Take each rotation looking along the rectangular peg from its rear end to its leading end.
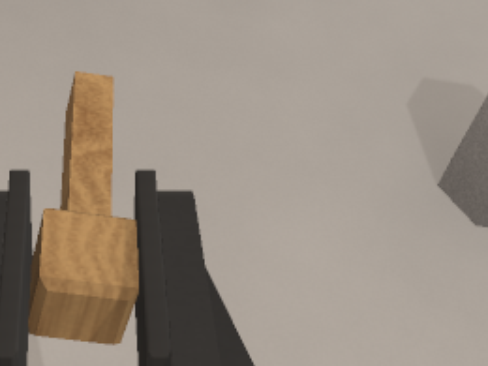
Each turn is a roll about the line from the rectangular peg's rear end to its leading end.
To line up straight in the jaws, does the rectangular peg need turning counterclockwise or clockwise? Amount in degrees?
Counterclockwise, 10°
